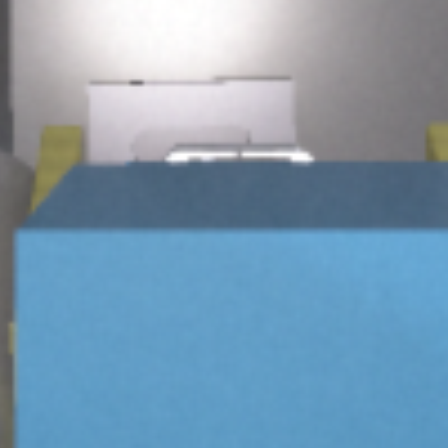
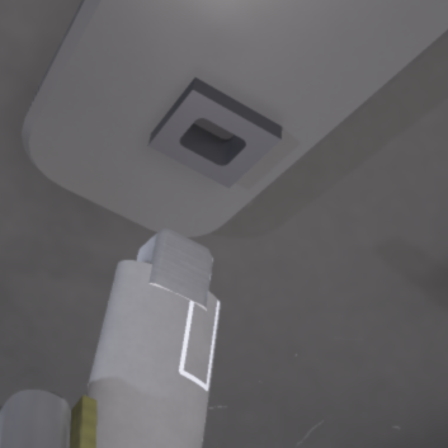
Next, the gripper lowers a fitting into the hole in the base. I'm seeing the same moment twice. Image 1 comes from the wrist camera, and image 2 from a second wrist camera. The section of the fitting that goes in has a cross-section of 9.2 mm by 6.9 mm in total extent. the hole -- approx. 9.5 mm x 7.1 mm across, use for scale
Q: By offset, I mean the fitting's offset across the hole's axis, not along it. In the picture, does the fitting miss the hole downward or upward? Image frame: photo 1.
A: It misses upward in the picture.
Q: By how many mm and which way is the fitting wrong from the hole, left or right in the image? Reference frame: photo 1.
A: 2.4 mm right
